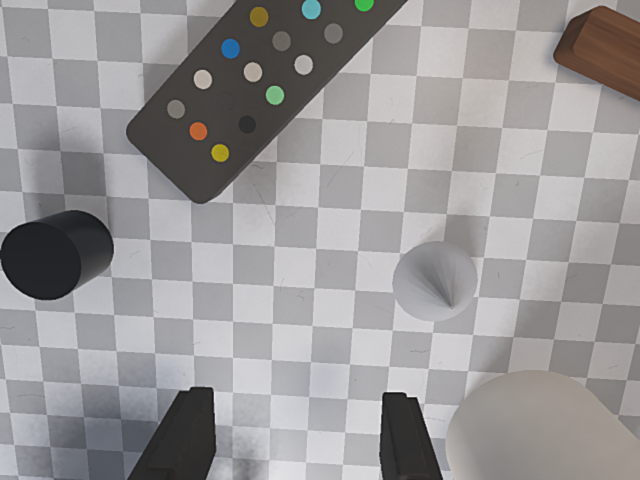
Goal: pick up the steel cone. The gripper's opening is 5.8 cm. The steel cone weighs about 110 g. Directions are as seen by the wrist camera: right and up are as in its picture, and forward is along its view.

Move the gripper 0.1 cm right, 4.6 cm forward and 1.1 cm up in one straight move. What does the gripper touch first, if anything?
Nothing
